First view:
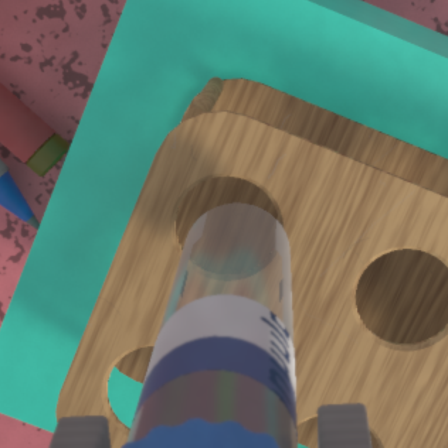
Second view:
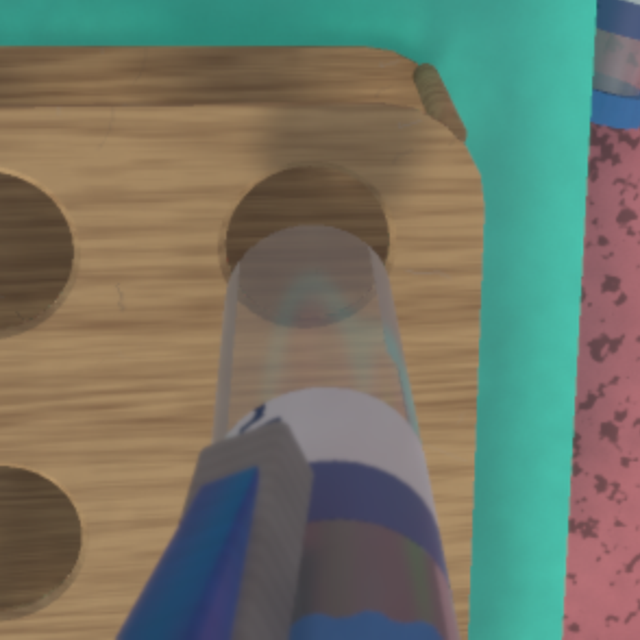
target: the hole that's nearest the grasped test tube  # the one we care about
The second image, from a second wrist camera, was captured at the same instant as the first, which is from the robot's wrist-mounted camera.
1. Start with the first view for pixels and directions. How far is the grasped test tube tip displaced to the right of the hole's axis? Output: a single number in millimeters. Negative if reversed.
3.9

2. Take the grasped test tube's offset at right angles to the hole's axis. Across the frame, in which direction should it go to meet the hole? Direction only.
left

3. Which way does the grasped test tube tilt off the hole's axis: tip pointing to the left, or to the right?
Left

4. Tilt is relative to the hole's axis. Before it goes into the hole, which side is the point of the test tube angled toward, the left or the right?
It's angled toward the left.

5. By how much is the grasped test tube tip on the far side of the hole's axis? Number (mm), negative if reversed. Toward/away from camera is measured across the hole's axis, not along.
0.5
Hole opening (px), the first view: (226, 227)
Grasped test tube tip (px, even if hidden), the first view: (237, 251)
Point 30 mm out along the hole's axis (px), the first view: (210, 283)
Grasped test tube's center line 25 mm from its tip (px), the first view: (230, 304)
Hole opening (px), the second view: (308, 245)
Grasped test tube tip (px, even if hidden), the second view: (308, 298)
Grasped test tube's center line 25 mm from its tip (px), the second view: (313, 389)
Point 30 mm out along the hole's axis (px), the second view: (310, 331)
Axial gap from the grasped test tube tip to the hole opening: 10.7 mm
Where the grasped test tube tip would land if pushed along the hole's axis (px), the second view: (308, 269)
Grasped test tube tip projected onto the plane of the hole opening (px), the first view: (241, 233)

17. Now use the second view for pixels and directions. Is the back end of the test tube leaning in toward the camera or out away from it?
away
